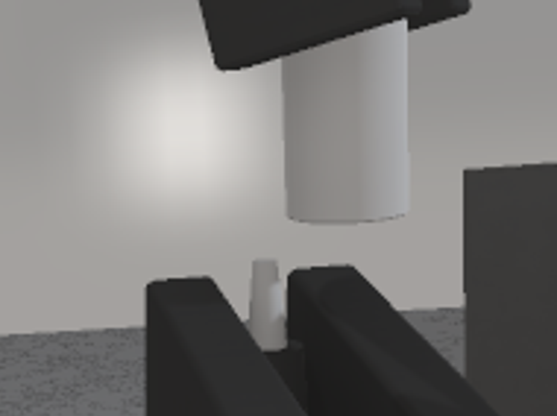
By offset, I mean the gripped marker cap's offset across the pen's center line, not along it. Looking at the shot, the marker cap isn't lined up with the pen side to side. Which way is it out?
Right
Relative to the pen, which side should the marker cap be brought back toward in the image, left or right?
Left
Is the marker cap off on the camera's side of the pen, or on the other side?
the other side
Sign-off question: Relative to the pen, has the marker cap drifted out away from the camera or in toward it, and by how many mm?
Out away from the camera, 4.3 mm
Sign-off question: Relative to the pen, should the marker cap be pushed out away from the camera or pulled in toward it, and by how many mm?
In toward the camera, 4.3 mm
